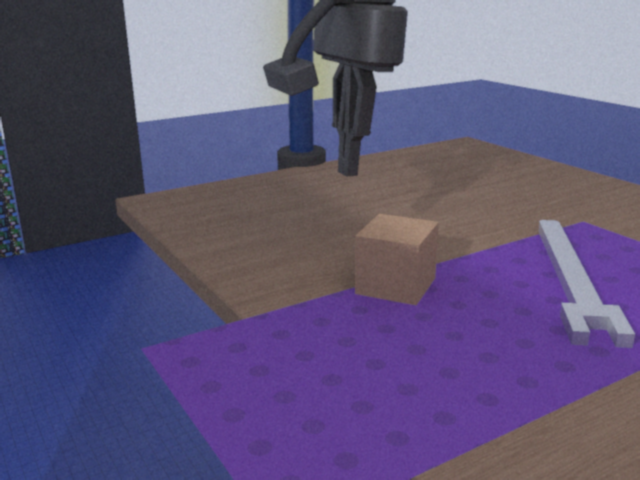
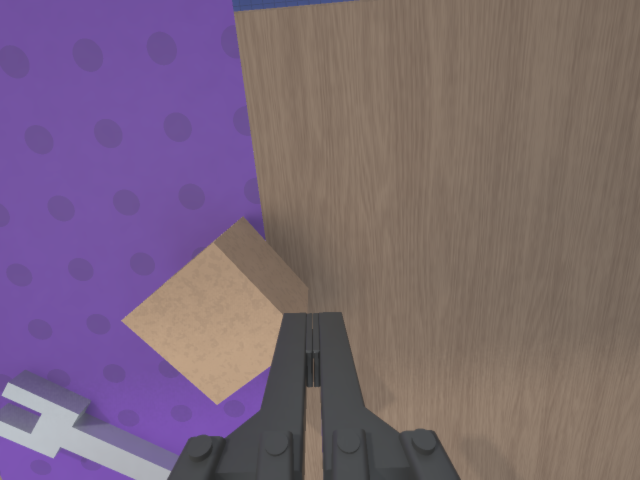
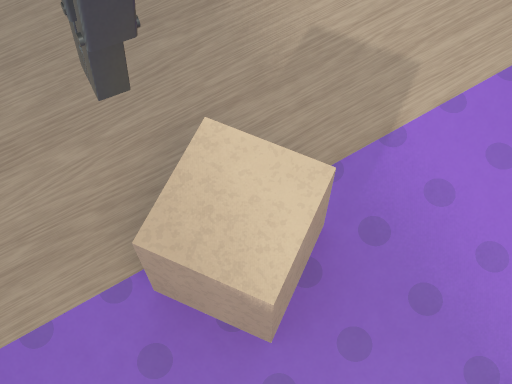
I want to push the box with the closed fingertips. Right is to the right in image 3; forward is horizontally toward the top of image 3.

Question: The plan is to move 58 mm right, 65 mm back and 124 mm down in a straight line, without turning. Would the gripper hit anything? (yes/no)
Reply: yes
